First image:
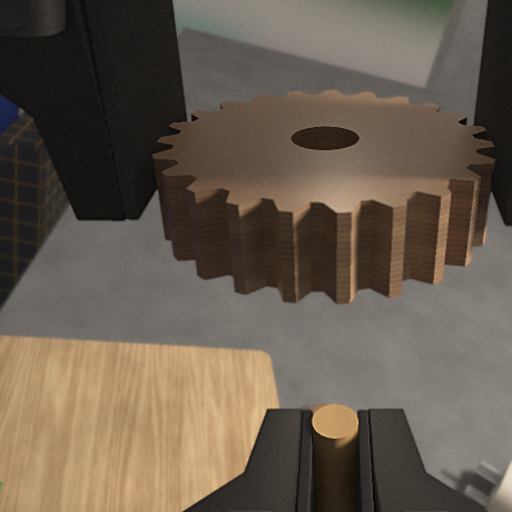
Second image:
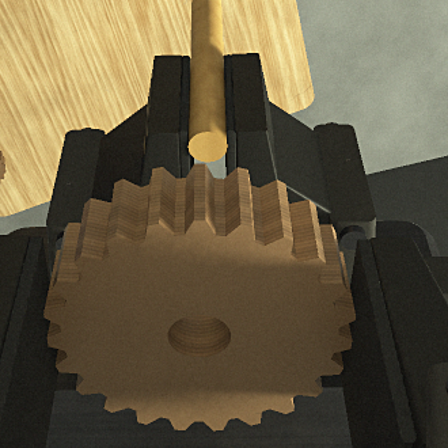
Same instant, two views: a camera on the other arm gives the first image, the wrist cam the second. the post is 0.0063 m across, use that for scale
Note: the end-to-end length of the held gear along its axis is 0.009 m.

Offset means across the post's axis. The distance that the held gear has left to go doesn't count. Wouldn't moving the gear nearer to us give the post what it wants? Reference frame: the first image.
Yes
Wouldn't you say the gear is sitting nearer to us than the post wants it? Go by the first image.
No
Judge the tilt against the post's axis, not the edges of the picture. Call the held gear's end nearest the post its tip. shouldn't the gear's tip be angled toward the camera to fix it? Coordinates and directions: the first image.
no
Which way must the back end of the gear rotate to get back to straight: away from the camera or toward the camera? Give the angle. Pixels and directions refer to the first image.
Toward the camera, 2°
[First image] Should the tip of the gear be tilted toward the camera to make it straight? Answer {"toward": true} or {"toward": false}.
{"toward": false}
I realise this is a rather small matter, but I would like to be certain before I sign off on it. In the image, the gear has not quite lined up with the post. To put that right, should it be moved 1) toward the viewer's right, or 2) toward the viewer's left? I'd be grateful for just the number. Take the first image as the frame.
1
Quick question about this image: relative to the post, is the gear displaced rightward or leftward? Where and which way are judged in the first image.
It's displaced leftward.
